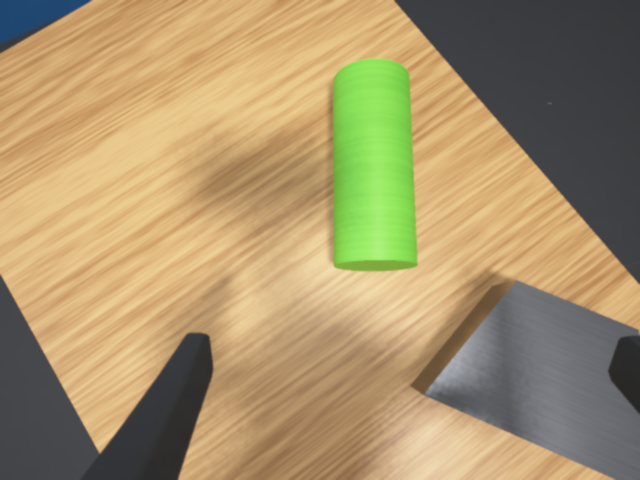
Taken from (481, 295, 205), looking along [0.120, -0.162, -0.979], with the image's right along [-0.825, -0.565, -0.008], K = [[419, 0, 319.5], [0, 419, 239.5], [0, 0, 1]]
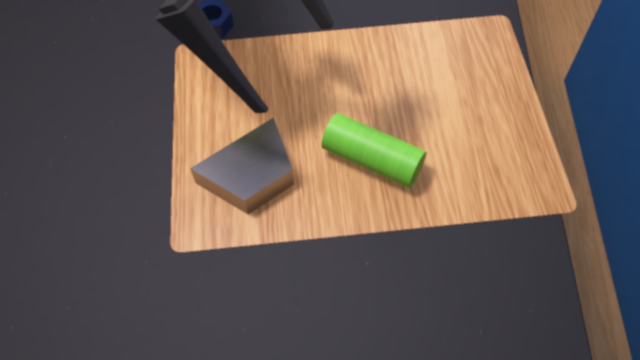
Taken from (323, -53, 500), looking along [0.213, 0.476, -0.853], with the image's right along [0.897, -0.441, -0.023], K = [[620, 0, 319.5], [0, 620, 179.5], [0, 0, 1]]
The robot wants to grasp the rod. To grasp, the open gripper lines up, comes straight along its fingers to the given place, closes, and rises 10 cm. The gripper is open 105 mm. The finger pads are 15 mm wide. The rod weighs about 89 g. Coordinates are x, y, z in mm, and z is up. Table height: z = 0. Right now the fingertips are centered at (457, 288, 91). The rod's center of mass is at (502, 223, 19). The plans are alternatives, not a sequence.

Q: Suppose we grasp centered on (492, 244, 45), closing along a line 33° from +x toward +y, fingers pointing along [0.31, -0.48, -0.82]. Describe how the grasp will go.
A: The fingers miss it, and close on air.

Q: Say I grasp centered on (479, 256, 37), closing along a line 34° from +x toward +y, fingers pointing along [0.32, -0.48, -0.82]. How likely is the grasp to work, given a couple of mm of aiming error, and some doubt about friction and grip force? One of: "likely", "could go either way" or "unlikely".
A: unlikely

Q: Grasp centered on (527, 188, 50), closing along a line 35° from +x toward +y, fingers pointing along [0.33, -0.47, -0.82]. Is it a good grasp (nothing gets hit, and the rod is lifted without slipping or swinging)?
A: No.

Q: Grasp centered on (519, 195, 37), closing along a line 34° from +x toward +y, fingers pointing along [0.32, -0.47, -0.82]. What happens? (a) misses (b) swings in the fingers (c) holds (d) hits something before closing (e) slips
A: e

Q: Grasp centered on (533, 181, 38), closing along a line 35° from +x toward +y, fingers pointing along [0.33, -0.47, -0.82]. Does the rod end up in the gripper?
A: No.

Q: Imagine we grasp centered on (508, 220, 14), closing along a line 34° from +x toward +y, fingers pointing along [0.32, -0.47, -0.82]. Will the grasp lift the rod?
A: Yes.

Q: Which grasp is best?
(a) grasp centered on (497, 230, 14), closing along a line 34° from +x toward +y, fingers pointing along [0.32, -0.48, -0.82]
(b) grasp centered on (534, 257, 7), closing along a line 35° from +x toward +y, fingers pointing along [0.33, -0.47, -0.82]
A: (a)

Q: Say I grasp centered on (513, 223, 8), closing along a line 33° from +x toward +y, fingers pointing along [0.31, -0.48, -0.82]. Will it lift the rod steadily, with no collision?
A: Yes

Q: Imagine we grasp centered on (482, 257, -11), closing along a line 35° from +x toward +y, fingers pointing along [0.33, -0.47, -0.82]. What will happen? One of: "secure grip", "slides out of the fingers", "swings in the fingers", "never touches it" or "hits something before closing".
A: hits something before closing

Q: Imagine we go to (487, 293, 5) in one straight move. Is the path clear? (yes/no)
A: no

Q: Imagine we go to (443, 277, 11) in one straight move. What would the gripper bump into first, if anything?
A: The trapezoidal solid steel block
